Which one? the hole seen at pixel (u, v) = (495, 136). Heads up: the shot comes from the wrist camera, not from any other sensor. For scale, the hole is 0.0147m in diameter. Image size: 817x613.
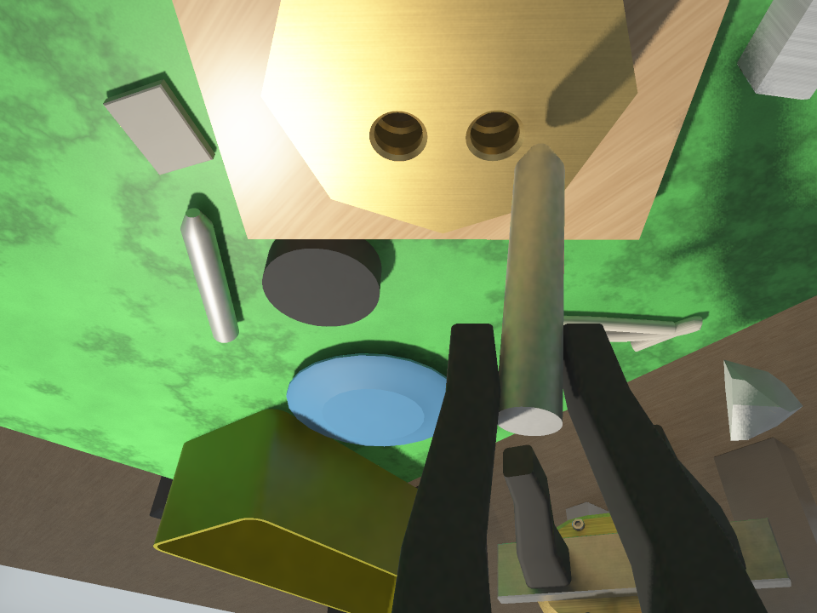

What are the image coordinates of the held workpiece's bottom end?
(540, 151)
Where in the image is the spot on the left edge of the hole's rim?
(470, 141)
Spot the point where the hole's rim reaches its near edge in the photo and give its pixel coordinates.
(491, 115)
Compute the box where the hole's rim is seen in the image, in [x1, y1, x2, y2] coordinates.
[470, 114, 520, 157]
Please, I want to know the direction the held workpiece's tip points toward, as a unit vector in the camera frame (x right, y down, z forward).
[0.16, -0.81, 0.56]
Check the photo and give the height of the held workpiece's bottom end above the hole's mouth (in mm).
8.2
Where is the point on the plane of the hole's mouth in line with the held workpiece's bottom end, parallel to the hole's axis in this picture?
(537, 135)
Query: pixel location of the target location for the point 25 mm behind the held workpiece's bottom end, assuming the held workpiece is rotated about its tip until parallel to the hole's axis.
(551, 209)
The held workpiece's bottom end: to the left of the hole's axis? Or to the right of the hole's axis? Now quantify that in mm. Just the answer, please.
12.0 mm right
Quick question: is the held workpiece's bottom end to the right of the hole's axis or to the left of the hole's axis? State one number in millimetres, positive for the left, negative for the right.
-12.0
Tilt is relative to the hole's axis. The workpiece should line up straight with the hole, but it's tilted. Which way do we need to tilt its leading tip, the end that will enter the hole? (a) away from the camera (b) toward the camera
a
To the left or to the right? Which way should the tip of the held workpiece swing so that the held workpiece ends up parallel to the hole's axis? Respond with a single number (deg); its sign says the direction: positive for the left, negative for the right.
8
